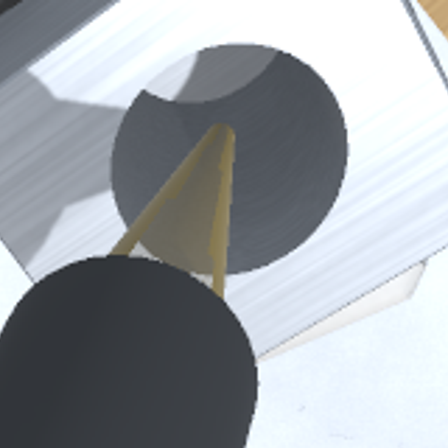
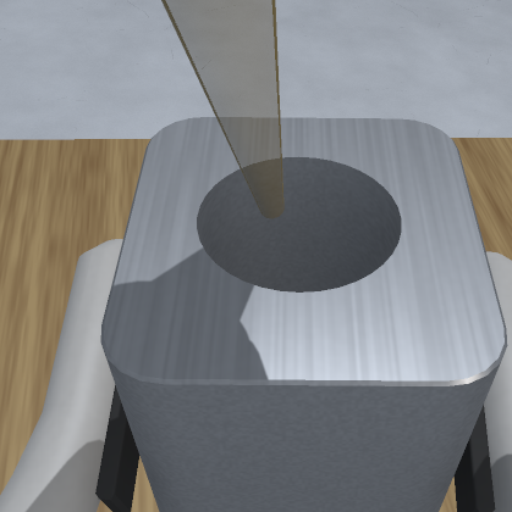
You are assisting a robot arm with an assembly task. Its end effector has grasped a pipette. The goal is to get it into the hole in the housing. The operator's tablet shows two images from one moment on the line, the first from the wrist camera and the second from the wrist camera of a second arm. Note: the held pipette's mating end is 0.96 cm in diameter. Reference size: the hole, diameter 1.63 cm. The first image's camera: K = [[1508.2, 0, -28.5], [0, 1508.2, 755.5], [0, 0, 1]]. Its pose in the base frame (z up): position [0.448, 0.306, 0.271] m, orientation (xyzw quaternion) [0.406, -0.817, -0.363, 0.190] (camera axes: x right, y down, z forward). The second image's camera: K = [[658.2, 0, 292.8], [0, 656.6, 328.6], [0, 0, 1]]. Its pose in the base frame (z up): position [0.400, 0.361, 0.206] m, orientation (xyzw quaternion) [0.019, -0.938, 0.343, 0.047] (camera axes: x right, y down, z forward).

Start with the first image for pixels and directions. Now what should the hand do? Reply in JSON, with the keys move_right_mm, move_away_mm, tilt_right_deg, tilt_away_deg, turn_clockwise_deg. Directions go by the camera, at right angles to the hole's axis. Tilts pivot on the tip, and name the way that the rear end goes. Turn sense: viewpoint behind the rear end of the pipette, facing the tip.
{"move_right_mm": 0.2, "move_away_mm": 2.2, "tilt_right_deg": 12, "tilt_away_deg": 4, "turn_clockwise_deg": 0}
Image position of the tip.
(220, 137)
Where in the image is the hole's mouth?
(228, 165)
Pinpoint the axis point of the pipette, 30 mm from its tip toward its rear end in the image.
(137, 348)
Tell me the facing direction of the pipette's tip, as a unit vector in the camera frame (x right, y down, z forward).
[0.26, -0.67, 0.70]
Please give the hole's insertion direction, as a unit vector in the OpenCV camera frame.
[0.04, -0.70, 0.72]
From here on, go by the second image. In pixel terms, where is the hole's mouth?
(299, 217)
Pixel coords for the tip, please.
(272, 209)
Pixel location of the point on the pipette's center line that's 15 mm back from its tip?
(232, 47)
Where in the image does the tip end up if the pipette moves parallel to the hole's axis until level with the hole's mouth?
(272, 212)
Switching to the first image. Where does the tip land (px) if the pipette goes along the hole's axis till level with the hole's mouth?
(220, 135)
